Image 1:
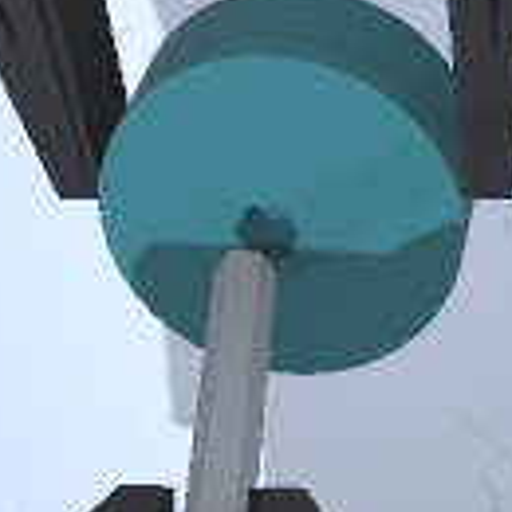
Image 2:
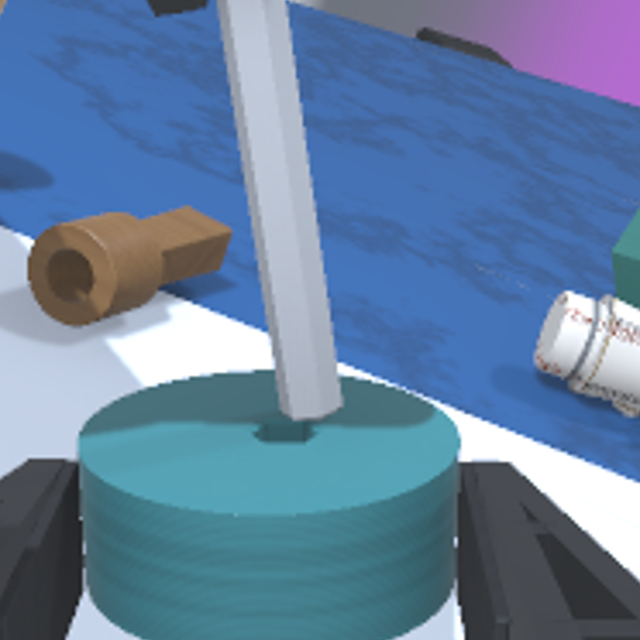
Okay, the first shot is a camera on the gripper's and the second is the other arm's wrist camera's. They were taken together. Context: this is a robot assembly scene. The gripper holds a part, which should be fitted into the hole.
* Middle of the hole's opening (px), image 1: [266, 235]
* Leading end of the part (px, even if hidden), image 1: [245, 271]
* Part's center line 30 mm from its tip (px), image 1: [226, 445]
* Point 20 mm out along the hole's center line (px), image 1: [228, 341]
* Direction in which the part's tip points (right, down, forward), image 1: [0.03, -0.68, 0.73]
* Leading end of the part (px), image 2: [312, 411]
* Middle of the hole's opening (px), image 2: [284, 430]
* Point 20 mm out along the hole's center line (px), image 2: [283, 246]
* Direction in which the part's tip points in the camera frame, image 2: [0.13, 0.90, 0.41]
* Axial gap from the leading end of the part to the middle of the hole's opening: 0.5 mm
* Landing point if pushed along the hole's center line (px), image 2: [312, 415]
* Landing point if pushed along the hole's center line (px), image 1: [246, 268]
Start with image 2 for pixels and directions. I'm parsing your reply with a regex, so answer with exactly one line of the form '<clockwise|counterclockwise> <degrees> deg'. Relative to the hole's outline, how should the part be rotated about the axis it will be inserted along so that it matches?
counterclockwise 8 deg
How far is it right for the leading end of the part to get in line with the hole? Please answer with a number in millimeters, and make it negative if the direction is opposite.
-2.9
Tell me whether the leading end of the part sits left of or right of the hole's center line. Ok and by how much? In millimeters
Right, 2.9 mm
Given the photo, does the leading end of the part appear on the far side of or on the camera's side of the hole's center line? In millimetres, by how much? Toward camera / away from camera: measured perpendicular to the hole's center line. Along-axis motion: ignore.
Far side, 4.3 mm
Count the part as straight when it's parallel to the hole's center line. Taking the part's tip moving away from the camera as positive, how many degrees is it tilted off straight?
-2°
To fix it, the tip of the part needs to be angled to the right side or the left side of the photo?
It needs to be angled to the left side.
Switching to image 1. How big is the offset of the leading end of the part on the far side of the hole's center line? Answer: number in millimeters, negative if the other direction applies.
5.1
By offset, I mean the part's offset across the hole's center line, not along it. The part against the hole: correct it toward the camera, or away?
toward the camera
